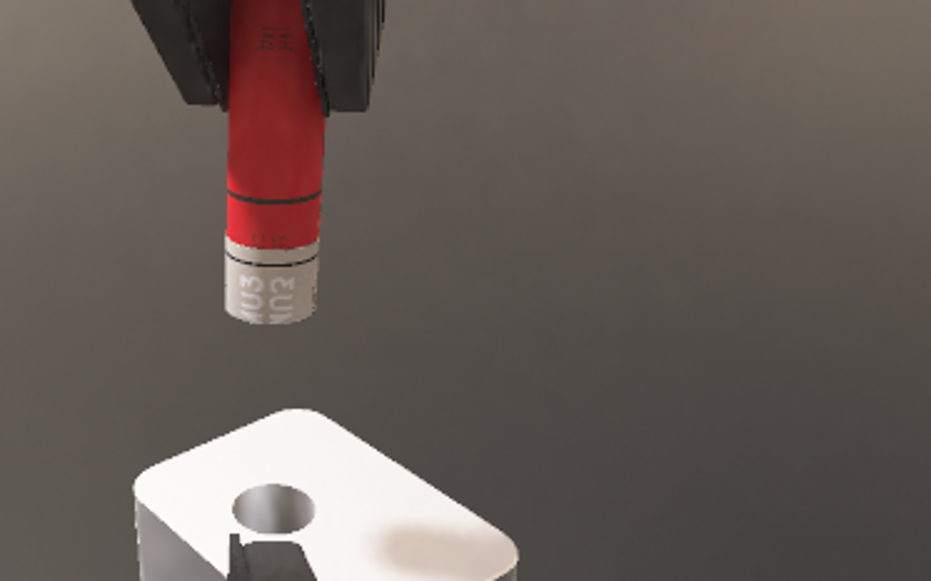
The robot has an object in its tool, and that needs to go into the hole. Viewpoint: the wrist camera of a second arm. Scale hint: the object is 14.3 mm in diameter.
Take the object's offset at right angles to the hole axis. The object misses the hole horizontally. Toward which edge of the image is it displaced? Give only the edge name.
left
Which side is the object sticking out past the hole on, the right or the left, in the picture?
left
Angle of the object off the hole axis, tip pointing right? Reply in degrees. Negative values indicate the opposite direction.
-2
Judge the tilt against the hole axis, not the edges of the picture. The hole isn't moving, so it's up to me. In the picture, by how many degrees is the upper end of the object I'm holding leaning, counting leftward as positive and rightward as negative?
-2°
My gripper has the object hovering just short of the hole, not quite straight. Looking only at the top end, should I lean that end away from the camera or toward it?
Toward the camera.
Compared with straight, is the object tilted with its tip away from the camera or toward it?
It's tilted with its tip toward the camera.
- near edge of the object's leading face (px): (270, 326)
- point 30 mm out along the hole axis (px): (274, 366)
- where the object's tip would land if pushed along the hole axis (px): (269, 513)
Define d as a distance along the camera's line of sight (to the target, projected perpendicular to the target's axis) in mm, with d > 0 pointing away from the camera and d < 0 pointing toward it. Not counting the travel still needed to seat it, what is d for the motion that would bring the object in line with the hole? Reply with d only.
1.3
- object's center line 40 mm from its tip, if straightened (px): (271, 58)
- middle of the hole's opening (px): (273, 508)
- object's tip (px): (270, 308)
